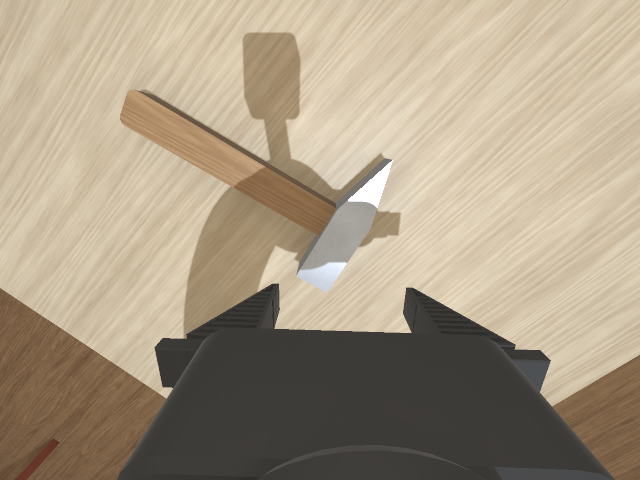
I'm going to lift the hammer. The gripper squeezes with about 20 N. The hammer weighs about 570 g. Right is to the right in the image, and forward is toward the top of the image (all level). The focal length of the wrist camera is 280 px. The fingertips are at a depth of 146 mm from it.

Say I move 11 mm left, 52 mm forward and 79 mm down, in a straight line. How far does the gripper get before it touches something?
About 82 mm

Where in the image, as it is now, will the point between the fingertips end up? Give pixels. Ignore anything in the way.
[322, 179]

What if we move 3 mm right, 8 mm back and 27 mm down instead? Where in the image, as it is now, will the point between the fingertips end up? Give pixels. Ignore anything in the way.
[343, 287]
